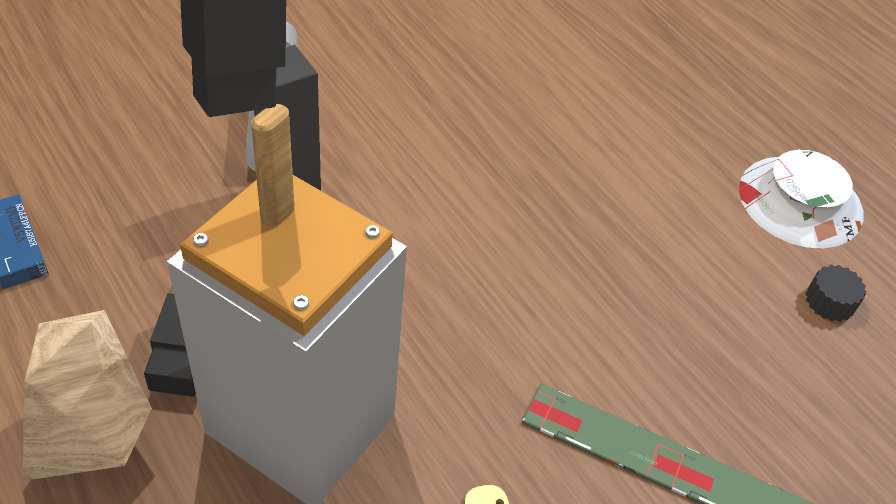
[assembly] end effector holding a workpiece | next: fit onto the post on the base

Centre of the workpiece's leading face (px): (234, 101)
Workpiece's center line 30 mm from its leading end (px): (232, 13)
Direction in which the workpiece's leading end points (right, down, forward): [-0.11, 0.81, 0.58]
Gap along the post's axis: 15.0 mm
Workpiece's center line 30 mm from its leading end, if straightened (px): (226, 25)
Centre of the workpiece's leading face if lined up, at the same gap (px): (267, 81)
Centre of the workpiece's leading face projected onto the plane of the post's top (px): (238, 134)
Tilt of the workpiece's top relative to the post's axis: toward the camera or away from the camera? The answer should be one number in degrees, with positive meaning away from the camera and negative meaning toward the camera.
14
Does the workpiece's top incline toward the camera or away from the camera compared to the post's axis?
Away
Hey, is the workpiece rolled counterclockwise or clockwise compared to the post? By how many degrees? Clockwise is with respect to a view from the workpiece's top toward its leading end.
Clockwise, 28°
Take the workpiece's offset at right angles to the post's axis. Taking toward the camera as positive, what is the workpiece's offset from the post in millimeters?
8.8 mm
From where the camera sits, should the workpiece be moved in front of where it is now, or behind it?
behind
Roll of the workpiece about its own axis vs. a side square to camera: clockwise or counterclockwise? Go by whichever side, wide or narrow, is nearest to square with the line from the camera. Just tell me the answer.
Counterclockwise
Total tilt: 15°
